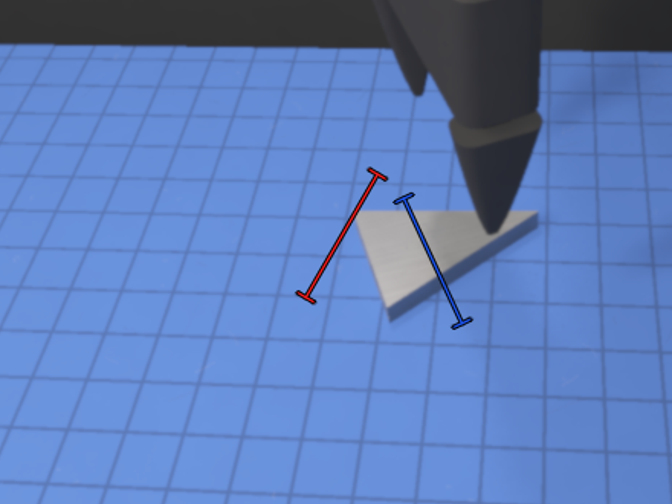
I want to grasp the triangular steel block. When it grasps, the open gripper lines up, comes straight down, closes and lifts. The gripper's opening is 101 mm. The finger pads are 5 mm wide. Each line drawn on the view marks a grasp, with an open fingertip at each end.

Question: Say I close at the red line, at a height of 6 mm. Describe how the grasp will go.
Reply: A finger catches its edge, and pushes it aside.
